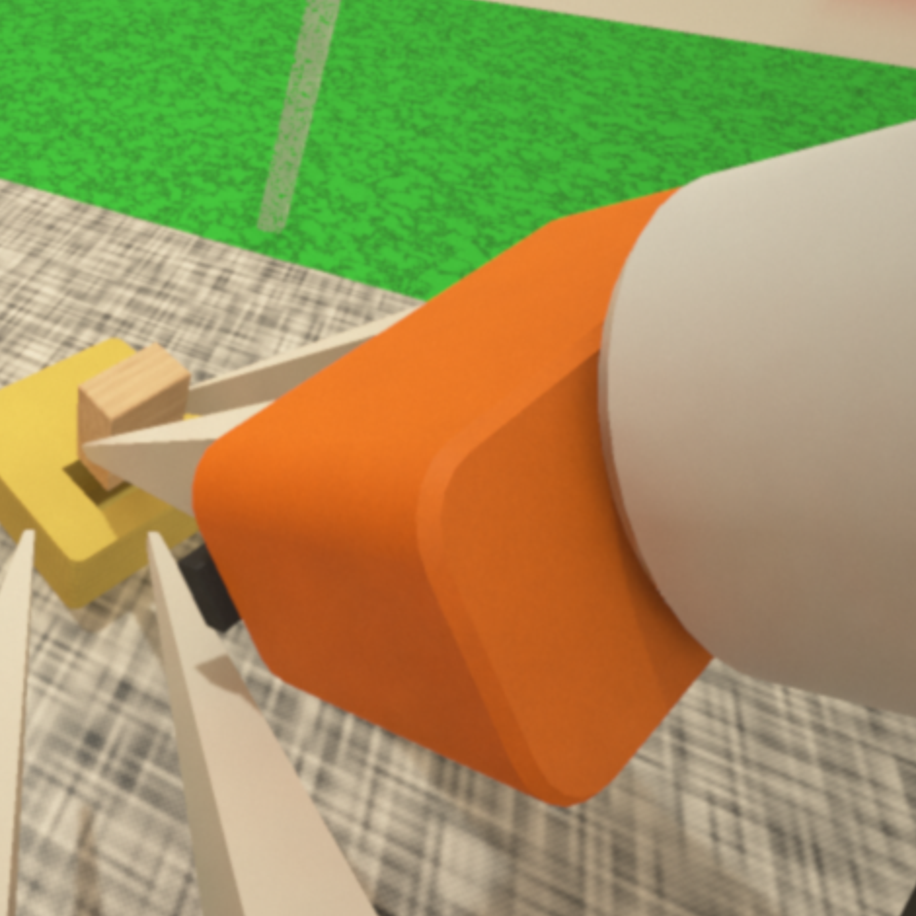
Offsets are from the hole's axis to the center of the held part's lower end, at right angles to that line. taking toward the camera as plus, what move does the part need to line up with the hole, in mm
+2.8 mm
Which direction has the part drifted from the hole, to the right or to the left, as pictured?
It has drifted to the right.
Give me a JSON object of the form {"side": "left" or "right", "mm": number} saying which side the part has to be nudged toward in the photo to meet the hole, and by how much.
{"side": "left", "mm": 1.6}
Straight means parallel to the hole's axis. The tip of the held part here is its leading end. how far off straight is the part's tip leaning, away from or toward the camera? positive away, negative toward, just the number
+6.6°
